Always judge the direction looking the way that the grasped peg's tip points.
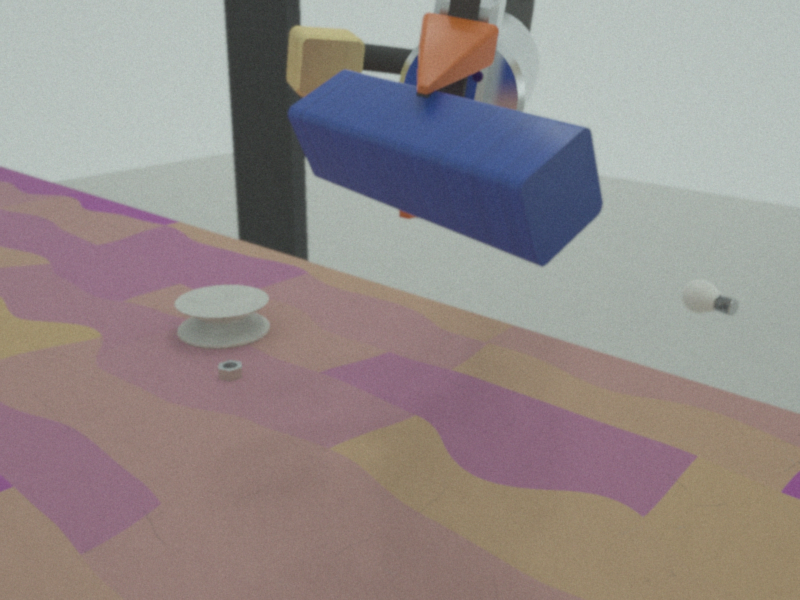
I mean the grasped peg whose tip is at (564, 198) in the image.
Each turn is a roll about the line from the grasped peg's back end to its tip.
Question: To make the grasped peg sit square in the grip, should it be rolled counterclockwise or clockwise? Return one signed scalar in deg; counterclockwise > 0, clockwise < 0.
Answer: 26.8
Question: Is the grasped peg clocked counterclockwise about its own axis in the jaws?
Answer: no
